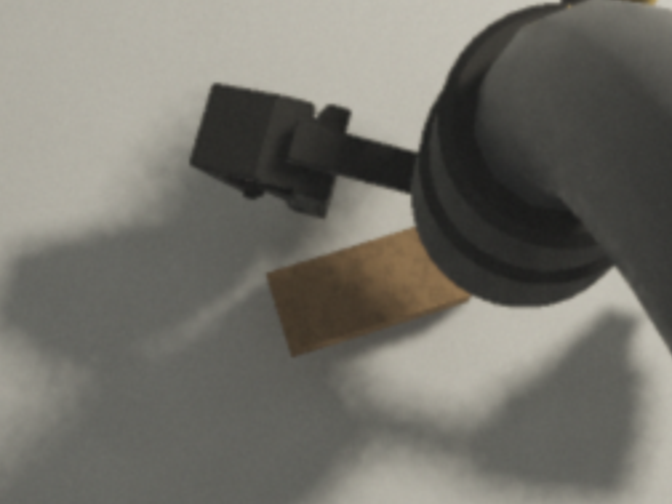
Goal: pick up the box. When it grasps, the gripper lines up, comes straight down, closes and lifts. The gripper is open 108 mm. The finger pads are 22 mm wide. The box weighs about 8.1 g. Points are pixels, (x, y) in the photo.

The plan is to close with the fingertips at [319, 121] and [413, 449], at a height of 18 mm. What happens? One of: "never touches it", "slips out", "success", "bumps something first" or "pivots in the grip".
success
